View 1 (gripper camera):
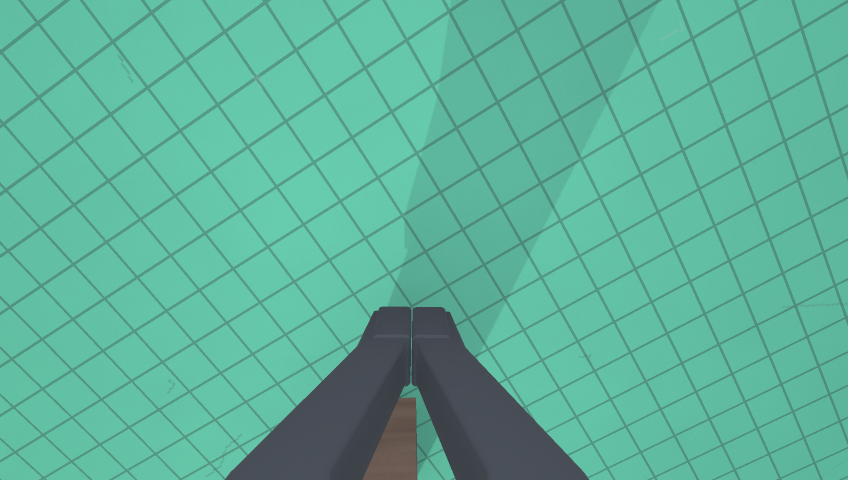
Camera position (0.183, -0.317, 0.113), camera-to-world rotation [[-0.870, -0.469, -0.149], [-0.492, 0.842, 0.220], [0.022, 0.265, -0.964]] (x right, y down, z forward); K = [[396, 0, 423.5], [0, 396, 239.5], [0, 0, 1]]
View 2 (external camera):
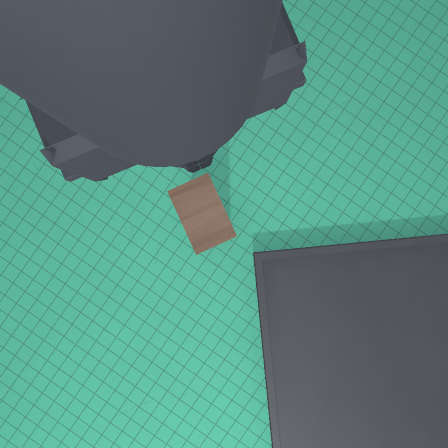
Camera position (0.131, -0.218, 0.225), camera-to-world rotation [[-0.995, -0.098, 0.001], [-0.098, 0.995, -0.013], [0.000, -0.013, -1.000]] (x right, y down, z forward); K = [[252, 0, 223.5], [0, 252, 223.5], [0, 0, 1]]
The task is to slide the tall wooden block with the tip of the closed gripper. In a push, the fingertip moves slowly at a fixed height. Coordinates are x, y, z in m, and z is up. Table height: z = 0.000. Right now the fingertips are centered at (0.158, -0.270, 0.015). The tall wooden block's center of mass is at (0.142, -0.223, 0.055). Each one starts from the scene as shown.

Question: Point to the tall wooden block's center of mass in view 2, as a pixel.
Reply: (209, 218)

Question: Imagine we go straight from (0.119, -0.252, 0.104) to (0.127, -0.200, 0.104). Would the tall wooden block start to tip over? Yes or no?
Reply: Yes

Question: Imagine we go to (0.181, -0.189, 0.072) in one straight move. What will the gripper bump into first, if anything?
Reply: The tall wooden block

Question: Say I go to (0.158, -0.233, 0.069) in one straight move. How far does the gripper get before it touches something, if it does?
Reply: About 0.053 m
